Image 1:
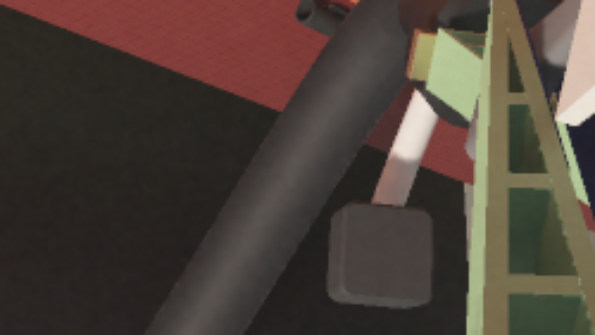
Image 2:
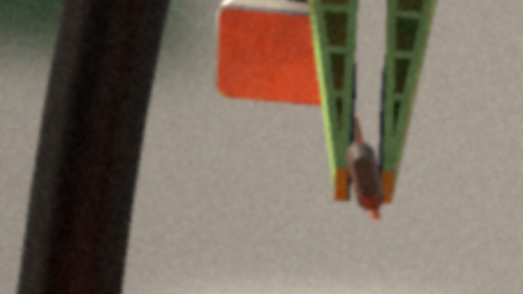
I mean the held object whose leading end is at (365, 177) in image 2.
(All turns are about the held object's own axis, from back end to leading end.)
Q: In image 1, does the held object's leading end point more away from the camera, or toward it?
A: away
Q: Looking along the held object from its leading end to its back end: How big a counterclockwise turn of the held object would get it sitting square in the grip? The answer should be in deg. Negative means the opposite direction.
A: -16
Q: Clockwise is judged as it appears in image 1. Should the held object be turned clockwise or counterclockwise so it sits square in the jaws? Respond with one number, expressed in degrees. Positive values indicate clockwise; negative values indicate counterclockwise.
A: -16
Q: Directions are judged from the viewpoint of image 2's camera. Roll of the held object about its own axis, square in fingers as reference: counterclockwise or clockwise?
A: counterclockwise
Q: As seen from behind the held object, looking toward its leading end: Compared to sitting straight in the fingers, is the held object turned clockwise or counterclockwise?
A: clockwise
